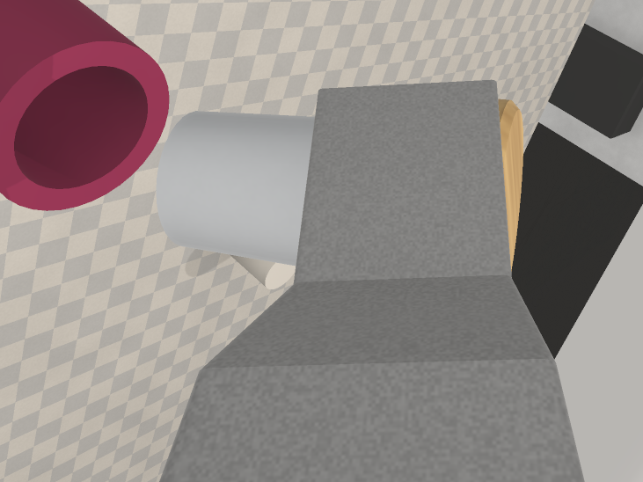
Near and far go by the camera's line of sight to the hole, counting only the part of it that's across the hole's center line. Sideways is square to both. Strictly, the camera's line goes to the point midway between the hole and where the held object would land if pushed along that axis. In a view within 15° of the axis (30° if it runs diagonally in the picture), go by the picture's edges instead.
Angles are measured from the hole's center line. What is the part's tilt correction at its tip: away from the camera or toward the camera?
The tip needs 2° away from the camera.
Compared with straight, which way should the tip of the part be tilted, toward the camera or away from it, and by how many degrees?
Away from the camera, 2°
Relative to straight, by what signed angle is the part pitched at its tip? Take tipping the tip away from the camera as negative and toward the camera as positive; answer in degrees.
+2°
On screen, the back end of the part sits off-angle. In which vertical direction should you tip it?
Down
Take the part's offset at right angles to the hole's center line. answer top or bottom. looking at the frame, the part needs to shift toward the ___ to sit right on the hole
bottom
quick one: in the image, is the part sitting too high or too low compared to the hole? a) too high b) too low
a
